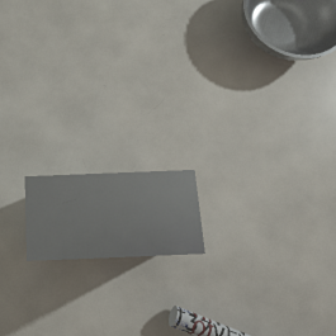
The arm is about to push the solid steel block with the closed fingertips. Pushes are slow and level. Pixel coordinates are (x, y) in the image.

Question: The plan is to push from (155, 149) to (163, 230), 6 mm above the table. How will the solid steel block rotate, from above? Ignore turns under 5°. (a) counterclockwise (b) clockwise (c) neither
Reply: b

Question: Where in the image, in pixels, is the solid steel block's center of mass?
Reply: (103, 219)
